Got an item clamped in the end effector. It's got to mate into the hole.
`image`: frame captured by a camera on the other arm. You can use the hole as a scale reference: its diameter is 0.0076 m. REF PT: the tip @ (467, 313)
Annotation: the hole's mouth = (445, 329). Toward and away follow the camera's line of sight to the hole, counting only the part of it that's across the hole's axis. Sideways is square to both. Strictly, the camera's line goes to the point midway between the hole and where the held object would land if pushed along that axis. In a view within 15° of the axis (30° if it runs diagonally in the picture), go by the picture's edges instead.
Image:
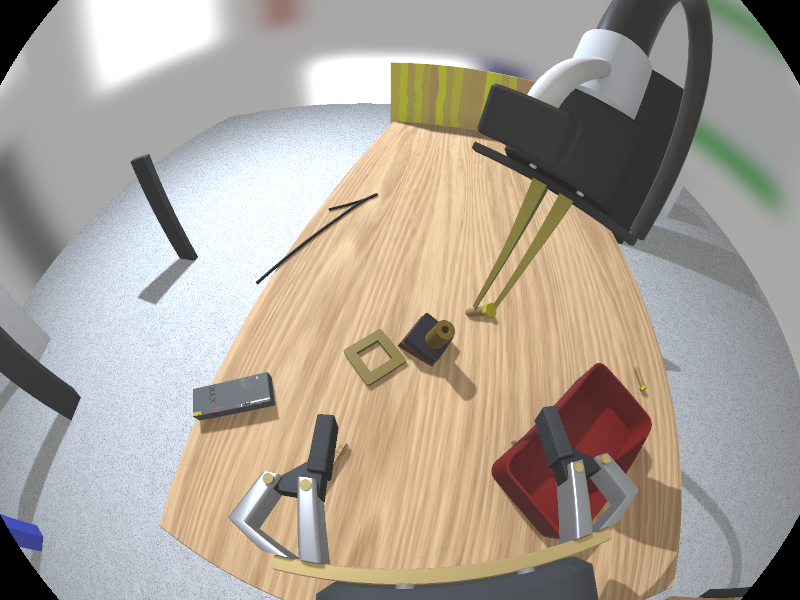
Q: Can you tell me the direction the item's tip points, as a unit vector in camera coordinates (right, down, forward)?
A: [-0.30, 0.11, 0.95]
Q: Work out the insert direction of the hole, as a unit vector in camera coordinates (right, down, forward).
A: [-0.27, 0.46, 0.85]
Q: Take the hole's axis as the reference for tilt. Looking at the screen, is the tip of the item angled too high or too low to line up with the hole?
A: Too high
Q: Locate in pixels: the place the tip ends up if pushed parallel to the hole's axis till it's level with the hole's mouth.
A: (446, 331)
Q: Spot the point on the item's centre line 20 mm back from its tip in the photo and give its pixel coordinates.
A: (481, 311)
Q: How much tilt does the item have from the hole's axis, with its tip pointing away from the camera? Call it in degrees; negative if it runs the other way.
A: 12
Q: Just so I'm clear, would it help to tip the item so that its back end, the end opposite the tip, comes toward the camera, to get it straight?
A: No
